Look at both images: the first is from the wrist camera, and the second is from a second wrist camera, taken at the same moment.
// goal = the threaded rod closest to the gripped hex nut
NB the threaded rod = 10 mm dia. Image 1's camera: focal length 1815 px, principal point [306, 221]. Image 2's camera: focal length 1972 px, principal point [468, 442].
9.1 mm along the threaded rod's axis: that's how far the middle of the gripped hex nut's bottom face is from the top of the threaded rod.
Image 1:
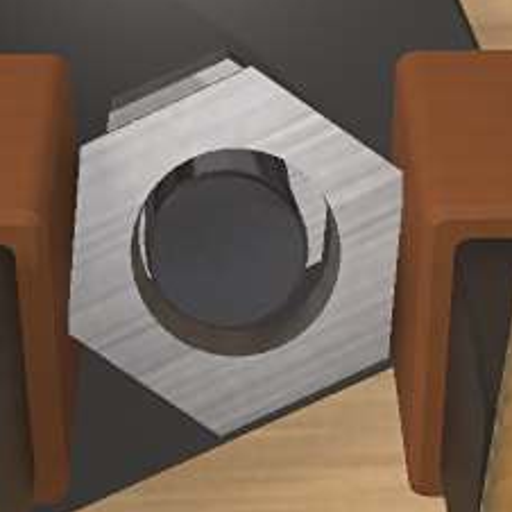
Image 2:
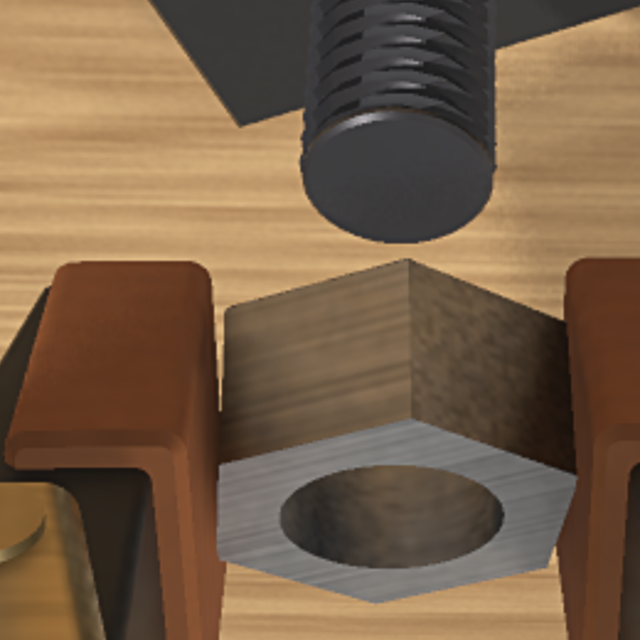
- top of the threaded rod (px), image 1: [227, 252]
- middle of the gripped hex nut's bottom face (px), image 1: [235, 235]
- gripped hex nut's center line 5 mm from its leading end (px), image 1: [235, 245]
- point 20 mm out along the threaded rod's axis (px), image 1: [242, 338]
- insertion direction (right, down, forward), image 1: [-0.08, -0.19, 0.98]
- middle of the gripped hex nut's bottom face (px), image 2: [389, 363]
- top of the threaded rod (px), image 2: [397, 184]
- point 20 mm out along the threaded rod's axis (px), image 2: [386, 518]
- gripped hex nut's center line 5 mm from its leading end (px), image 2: [391, 453]
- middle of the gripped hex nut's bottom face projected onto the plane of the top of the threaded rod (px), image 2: [395, 222]
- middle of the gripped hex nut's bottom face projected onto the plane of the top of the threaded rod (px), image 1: [229, 204]
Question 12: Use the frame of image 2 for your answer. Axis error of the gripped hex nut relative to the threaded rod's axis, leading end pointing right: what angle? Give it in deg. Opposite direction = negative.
-2
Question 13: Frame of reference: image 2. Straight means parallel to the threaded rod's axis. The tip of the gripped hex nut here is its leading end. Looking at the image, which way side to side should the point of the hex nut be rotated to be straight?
Right
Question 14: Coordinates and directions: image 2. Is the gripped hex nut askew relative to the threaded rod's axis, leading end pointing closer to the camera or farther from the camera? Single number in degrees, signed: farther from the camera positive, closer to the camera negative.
-6
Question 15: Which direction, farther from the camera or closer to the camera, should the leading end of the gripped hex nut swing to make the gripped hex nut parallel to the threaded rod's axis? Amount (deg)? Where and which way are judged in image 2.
farther, 6°
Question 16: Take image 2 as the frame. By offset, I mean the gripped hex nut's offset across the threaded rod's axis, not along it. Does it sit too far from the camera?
Yes.
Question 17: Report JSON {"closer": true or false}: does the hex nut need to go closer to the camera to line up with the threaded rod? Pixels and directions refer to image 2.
{"closer": true}
